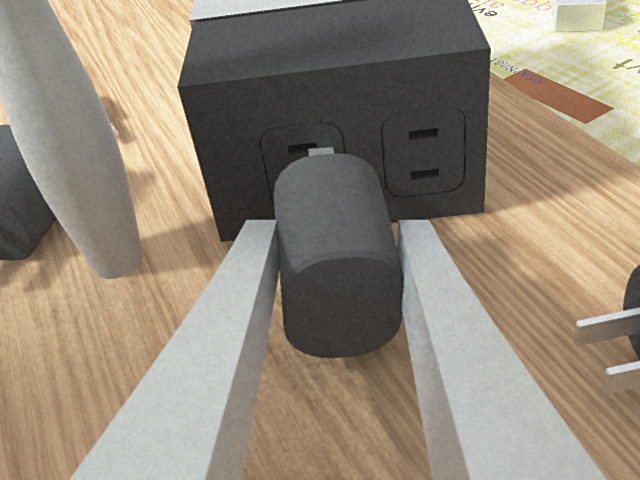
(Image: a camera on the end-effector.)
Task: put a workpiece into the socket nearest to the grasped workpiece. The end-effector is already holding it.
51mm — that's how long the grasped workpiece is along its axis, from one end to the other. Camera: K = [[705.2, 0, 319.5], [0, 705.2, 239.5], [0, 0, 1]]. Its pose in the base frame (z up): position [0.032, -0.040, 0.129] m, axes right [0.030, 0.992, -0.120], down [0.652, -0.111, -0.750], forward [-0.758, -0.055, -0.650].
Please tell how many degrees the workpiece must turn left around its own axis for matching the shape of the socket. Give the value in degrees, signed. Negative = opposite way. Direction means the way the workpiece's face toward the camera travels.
6
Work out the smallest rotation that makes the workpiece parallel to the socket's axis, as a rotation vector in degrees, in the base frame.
[0, -1, -4]
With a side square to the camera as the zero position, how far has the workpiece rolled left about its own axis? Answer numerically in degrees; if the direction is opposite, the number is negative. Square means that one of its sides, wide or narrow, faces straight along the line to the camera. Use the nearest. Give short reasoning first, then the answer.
Across its tip, its midline runs from (309, 170) to (332, 169)
Square to the camera, that would run from (309, 171) to (332, 167)
So it's rolled about 7° right
So: -7
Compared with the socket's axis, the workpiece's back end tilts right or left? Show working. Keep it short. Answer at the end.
Tip at (320, 169)
50 mm back along its center line: (343, 307)
If it were straight, that would be at (328, 307)
The difference has a component of 14.8 px right
At about 4.75 px/mm, that's 14.8 / 4.75 = 3.1 mm
Its back end leans asin(3.1 / 50) = 4° that way, so its tip points left
So: right
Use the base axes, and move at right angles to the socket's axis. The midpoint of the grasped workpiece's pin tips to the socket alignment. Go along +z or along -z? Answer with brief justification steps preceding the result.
Move right ≈ -4.0 mm, along [0.00, 1.00, -0.09]
Move farther from the camera ≈ -0.4 mm, along [0.00, -0.09, -1.00]
z: -4.0 × -0.09 + -0.4 × -1.0 = 0.8 mm
So: +z
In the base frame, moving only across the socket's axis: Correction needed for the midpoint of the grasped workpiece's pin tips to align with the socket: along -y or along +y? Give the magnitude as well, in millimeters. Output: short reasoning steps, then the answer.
Move right ≈ -4.0 mm, along [0.00, 1.00, -0.09]
Move farther from the camera ≈ -0.4 mm, along [0.00, -0.09, -1.00]
y: -4.0 × 1.0 + -0.4 × -0.09 = -4.0 mm
So: -y, 4.0 mm
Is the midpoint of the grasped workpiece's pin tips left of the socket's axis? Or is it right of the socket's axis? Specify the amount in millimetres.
right, 4.0 mm
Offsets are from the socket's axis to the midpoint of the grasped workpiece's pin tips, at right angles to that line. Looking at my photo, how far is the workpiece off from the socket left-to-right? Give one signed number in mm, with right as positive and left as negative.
+4.0 mm
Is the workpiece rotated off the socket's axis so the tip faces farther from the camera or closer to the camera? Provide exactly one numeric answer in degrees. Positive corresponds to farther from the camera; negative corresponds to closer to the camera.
0
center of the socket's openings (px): (305, 168)
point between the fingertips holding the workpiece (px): (337, 246)
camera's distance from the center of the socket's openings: 18.7 cm
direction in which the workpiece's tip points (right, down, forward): [-0.09, -0.65, 0.75]
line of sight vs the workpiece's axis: 36°
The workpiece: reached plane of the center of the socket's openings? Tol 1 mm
yes
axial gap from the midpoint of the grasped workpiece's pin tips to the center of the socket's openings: 0.4 mm
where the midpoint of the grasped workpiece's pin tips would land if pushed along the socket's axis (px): (320, 169)
